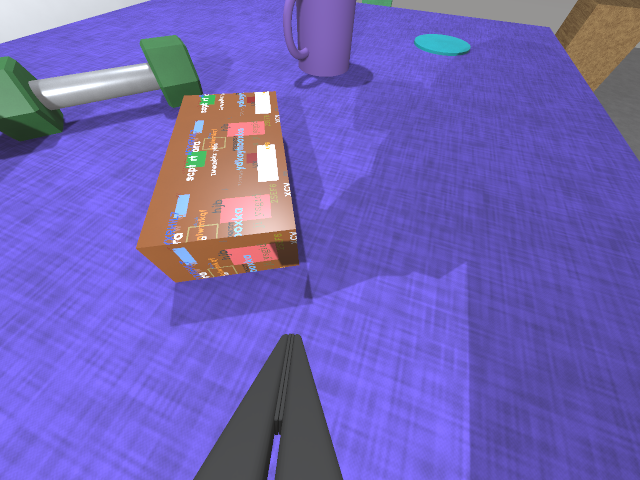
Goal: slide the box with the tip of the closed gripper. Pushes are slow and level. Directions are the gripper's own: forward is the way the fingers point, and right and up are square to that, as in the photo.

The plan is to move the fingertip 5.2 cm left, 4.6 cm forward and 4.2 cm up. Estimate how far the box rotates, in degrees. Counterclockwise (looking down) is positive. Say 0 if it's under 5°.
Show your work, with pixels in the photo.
The push goes from [291, 338] to [214, 231].
In the photo, it goes mostly up.
The center of mass is at [234, 169].
The push's line passes left of the center of mass.
Pushing up, left of the center of mass, turns it clockwise.
Answer: -7

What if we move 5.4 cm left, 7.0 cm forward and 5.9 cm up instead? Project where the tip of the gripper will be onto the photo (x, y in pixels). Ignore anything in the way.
[223, 200]

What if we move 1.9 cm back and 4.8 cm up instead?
[285, 253]

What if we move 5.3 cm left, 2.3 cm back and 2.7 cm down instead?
[153, 434]

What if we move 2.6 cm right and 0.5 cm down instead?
[346, 348]
